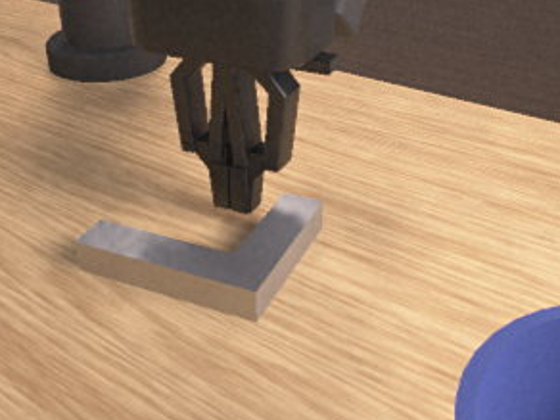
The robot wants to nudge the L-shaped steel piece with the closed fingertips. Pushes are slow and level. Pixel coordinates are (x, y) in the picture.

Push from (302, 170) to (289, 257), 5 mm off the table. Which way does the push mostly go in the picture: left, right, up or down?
down

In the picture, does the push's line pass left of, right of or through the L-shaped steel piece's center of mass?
Right of it

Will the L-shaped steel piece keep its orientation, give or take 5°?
No
